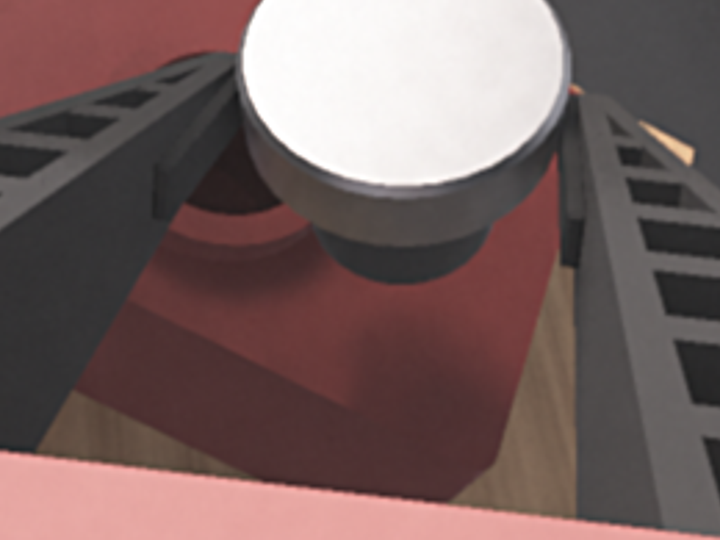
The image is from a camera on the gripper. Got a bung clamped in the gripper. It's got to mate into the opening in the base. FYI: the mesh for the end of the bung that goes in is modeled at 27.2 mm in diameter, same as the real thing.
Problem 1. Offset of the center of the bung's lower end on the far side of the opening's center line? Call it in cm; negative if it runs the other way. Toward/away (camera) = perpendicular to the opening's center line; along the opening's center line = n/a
-0.68
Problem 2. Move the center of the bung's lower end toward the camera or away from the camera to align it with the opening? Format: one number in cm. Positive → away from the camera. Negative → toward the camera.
0.68
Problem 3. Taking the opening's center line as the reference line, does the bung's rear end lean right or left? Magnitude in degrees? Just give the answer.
left, 19°
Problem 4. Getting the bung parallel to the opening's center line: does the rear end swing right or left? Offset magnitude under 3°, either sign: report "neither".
right
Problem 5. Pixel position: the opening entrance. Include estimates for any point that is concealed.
(227, 130)
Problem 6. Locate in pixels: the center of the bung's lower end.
(403, 201)
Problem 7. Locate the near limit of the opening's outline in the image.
(179, 201)
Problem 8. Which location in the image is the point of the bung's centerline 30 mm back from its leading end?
(405, 61)
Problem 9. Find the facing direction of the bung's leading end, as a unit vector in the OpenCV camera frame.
[-0.07, 0.66, 0.75]
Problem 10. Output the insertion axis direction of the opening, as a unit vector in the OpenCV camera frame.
[-0.40, 0.60, 0.69]
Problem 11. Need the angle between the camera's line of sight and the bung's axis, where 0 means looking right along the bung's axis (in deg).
32°
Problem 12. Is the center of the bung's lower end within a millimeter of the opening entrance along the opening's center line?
no
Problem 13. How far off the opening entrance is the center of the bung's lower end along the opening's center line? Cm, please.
1.53 cm
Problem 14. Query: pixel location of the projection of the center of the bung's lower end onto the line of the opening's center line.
(255, 70)
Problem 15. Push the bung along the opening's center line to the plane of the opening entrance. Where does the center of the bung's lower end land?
(366, 254)
